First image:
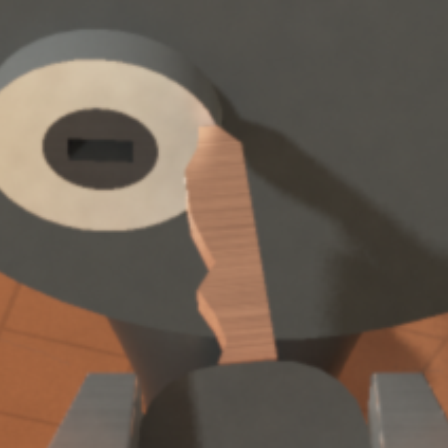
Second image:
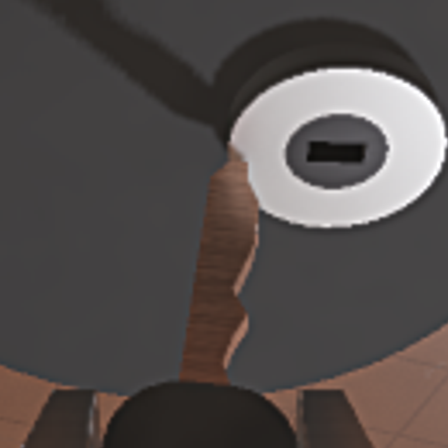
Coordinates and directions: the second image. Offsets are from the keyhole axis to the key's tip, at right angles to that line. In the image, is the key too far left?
Yes
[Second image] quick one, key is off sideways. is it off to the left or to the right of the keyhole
to the left
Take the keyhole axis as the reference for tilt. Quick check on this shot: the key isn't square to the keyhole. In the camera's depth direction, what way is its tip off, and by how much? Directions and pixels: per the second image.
Toward the camera, 2°
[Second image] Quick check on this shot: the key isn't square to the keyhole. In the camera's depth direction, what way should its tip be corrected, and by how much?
Away from the camera, 2°
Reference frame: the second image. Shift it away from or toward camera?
Toward
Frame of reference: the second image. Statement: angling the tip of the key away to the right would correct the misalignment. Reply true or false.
false
